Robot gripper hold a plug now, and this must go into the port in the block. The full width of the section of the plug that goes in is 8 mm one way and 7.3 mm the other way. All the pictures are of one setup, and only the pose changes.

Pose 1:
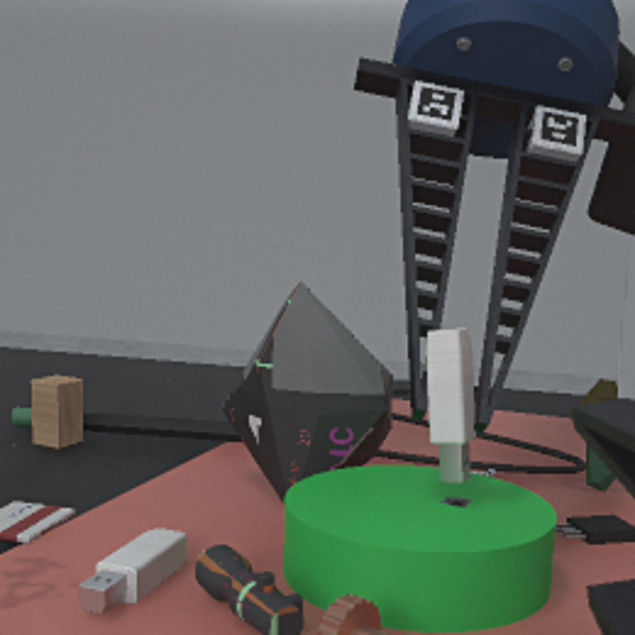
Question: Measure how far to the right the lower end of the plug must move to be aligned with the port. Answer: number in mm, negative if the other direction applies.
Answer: +0.7
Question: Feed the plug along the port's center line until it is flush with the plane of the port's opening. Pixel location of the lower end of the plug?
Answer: (453, 505)

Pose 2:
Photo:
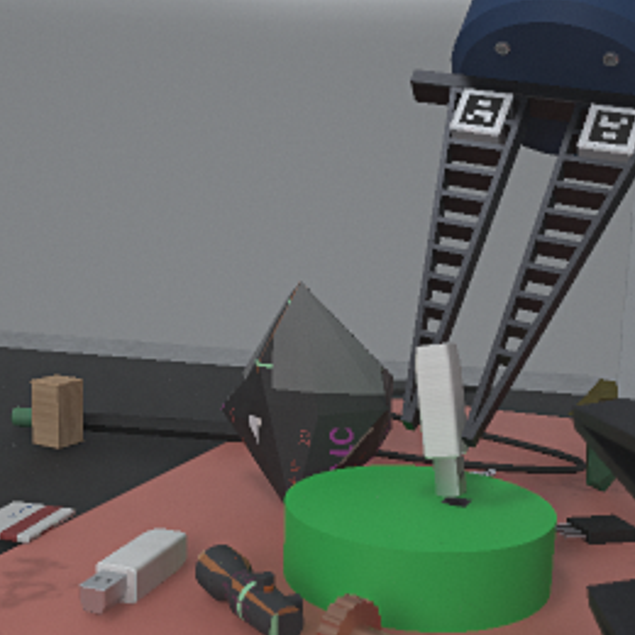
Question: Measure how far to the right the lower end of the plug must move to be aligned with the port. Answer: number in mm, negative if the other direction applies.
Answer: +1.5
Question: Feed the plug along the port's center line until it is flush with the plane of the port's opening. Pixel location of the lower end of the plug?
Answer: (450, 506)

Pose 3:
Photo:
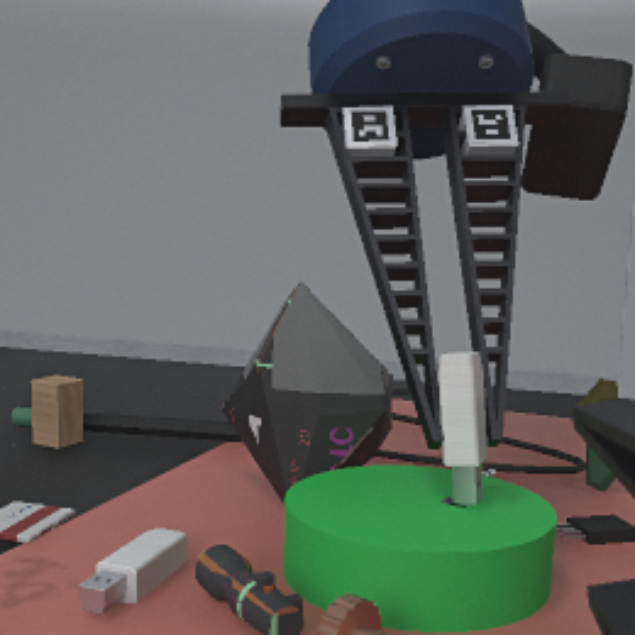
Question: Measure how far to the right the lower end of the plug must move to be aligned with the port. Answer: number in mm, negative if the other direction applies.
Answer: -3.6
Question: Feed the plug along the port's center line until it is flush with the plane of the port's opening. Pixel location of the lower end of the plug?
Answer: (468, 504)
